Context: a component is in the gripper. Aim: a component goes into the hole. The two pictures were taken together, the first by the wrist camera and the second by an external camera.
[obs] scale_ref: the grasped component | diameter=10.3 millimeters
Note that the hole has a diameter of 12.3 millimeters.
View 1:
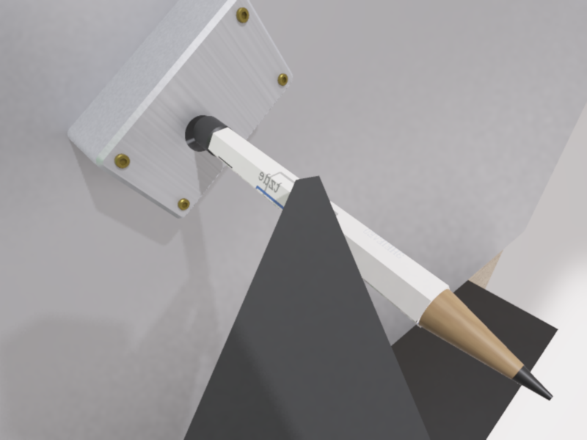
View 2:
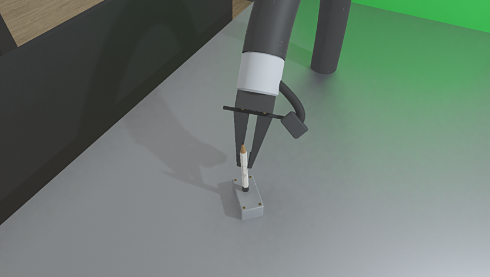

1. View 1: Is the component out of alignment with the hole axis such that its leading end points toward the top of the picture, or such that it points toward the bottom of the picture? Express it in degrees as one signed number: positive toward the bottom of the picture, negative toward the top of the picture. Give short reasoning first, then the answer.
Leading end at (205, 129)
50 mm back along its center line: (302, 204)
If it were straight, that would be at (312, 185)
The difference has a component of 22.0 px toward the bottom of the picture
At about 4.05 px/mm, that's 22.0 / 4.05 = 5.4 mm
Its back end leans asin(5.4 / 50) = 6° that way, so its leading end points toward the top of the picture
Answer: -6

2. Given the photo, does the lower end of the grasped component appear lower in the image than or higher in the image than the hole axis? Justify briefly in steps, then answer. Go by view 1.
Leading end at (205, 129), hole at (201, 133)
Gap along the axis ≈ 0.6 mm
Pushed straight in, it lands at (204, 129)
Its miss has a component of 5.4 px toward the top of the picture
Scale that way ≈ 3.04 px/mm
Offset = 5.4 / 3.04 = 1.8 mm
Answer: higher

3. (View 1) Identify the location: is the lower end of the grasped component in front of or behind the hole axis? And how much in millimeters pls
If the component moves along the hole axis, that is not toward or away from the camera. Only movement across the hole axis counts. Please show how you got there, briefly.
View 1: leading end at (205, 129), hole at (201, 133)
View 2: leading end at (245, 189), hole at (245, 189)
Let g be the gap along the axis, d the offset away from view 1's camera, and s the offset downward in view 1
s ≈ -1.8 mm
In view 1 it looks 0.6 mm out along the axis: 0.56 g + 0.83 d + 0.01 s = 0.6
In view 2 it looks -1.1 mm out along the axis: 0.58 g - 0.43 d + 0.7 s = -1.1
Solving: g = 0.6 mm, d = 0.4 mm
Answer: 0.4 mm behind
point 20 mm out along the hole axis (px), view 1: (236, 152)
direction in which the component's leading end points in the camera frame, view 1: [-0.61, -0.52, 0.59]
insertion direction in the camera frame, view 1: [-0.66, -0.43, 0.61]
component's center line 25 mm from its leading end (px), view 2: (245, 179)
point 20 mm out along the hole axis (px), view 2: (245, 182)
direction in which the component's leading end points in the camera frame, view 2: [0.04, 0.75, 0.66]
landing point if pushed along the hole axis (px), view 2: (245, 190)
